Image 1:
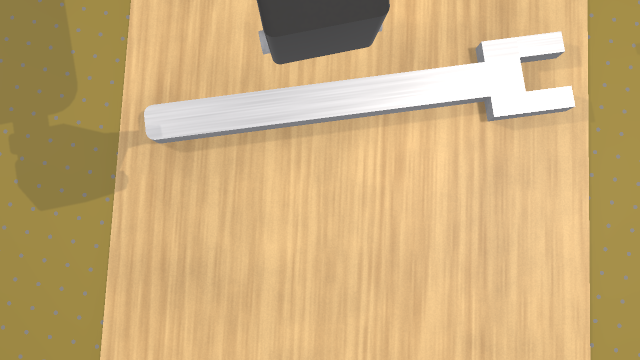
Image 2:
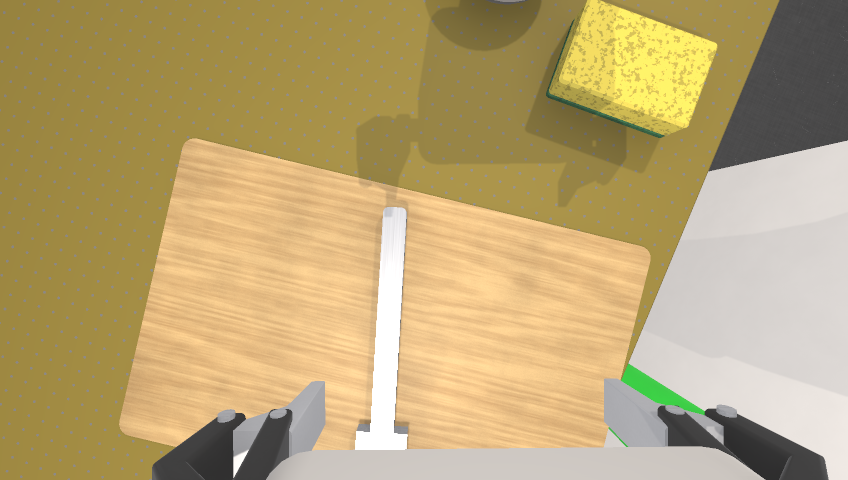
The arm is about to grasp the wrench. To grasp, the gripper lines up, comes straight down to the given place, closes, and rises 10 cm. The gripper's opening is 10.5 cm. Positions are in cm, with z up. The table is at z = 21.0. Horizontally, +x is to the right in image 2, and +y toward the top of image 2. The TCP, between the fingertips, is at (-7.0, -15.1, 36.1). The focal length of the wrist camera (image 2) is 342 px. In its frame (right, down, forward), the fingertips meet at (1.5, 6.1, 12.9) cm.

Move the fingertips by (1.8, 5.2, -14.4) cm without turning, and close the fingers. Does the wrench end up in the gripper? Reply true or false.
false
